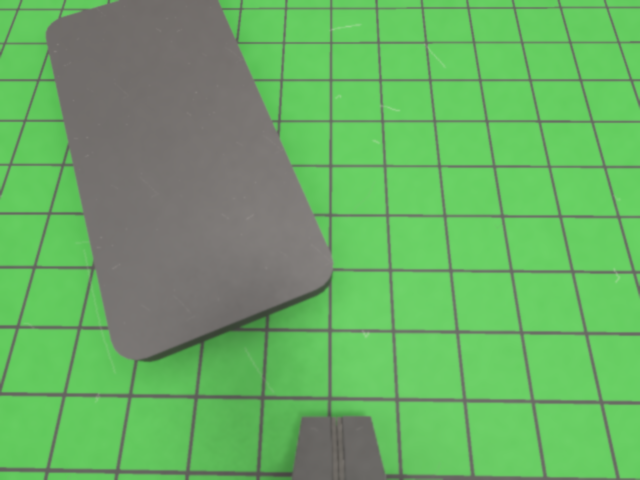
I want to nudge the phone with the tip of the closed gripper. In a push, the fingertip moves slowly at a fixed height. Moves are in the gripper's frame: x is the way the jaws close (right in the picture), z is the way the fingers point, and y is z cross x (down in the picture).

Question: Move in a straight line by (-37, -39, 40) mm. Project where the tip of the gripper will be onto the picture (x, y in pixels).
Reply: (232, 262)

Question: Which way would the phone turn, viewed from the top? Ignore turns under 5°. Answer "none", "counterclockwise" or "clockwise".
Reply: none

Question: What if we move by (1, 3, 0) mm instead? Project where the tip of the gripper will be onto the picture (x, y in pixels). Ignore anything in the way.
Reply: (340, 437)

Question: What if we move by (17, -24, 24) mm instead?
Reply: (383, 321)

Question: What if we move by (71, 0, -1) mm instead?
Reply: (563, 431)

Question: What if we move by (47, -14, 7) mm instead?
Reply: (486, 378)

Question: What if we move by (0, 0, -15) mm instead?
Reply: (338, 475)
